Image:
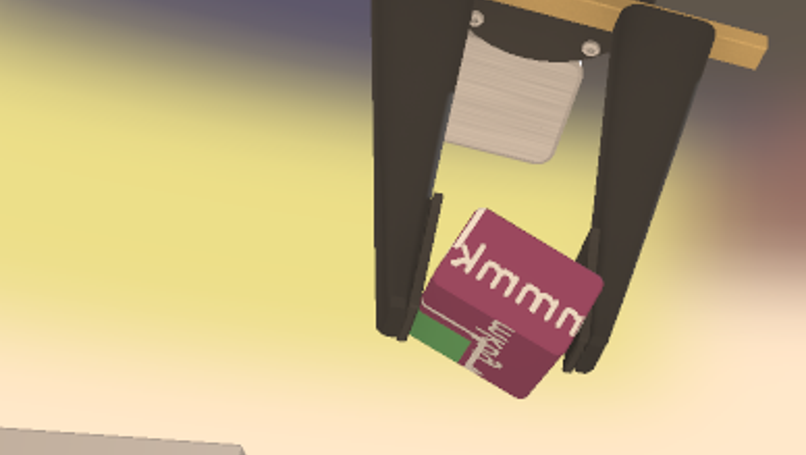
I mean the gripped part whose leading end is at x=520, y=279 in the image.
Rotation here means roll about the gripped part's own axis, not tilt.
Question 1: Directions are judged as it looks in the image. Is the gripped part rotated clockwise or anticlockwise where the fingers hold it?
Clockwise
